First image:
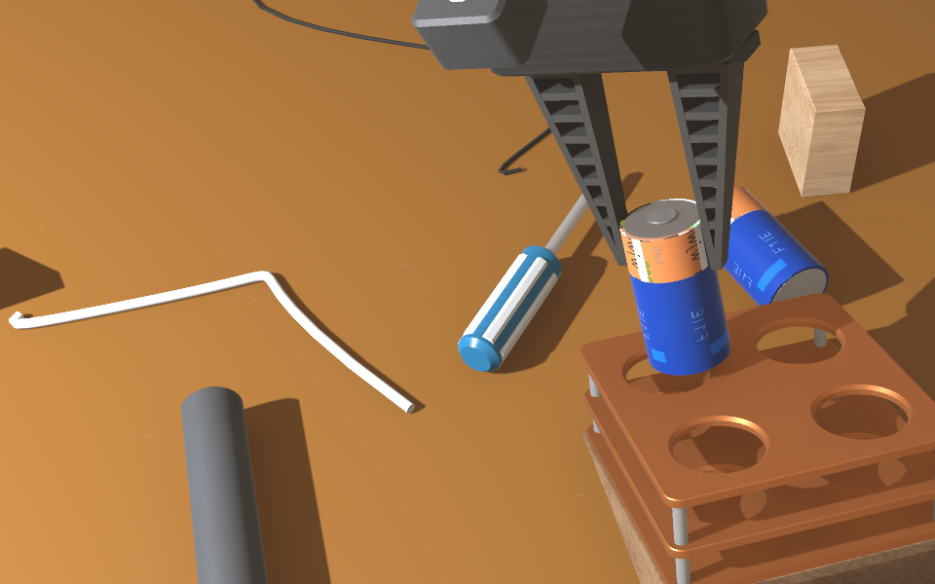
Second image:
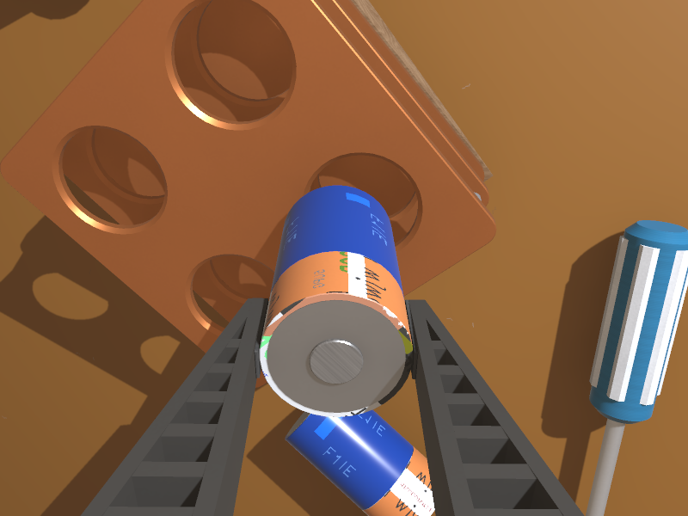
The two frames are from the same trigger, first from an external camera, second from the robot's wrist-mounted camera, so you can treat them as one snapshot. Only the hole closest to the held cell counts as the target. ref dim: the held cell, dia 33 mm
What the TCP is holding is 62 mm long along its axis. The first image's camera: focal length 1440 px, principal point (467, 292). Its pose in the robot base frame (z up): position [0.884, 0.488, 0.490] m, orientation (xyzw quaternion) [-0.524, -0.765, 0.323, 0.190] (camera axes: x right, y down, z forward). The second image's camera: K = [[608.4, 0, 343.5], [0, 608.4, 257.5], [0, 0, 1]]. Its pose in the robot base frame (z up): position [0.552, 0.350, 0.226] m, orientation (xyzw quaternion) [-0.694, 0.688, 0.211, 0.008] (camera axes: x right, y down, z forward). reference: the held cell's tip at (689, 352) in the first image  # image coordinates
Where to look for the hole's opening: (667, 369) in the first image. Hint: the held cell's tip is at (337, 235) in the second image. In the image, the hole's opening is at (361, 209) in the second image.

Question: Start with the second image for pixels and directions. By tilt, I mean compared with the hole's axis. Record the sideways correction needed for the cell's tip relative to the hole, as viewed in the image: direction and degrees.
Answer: Right, 6°

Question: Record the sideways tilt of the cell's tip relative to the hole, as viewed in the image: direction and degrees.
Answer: Left, 6°

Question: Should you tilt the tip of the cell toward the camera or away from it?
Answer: toward

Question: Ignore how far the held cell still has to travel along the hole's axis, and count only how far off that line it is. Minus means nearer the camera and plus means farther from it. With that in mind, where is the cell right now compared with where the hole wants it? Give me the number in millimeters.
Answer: +8 mm

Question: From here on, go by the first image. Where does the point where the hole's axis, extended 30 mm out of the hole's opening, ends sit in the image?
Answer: (663, 303)

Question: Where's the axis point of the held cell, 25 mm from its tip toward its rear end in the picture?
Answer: (678, 299)

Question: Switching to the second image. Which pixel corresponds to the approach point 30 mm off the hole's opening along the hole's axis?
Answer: (352, 261)

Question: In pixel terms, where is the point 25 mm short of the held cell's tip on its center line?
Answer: (337, 276)

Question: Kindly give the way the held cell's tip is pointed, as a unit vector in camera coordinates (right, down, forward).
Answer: [0.00, -0.47, 0.88]

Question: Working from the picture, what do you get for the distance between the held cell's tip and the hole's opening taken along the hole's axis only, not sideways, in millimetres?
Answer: 5

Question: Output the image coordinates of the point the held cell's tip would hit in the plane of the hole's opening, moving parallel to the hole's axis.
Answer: (339, 228)

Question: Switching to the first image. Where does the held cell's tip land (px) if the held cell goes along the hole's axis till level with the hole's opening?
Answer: (690, 363)

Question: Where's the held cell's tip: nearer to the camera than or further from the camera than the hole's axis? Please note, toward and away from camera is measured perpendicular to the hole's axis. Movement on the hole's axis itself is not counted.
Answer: Further

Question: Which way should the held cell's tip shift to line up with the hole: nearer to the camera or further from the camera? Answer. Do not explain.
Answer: Nearer
